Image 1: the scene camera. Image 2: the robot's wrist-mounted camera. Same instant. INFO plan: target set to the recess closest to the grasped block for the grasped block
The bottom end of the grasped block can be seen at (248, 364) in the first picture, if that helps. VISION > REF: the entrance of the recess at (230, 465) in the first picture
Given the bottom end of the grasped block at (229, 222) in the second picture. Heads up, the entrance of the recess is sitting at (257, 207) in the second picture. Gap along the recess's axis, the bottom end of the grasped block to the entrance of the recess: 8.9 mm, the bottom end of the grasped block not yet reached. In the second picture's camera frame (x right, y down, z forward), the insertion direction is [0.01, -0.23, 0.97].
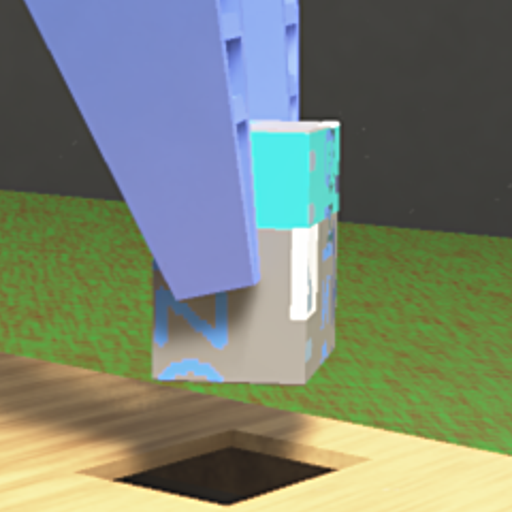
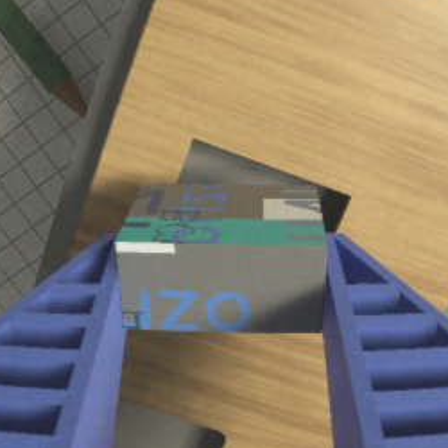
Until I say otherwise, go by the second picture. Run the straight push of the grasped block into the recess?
No. Tilt the grasped block's tail end 2° right and 5° to the near side, pivoting on its leading end. Turn it 21° clockwise, as seen from its tail end. Shift the grasped block 5 mm right. Then slide it straight in.
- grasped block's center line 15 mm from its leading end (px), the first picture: (251, 205)
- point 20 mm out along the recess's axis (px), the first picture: (252, 254)
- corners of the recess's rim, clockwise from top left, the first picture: (72, 472), (232, 429), (373, 459), (227, 507)
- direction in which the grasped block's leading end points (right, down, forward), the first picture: [-0.03, 0.98, 0.18]
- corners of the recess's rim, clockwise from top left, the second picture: (193, 137), (352, 196), (318, 273), (163, 218)
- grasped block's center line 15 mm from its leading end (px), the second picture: (224, 264)
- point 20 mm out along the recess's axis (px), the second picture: (260, 247)
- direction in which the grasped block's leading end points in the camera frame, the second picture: [0.04, -0.32, 0.95]
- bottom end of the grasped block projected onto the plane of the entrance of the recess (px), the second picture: (230, 206)
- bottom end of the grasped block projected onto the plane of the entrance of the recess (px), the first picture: (238, 455)
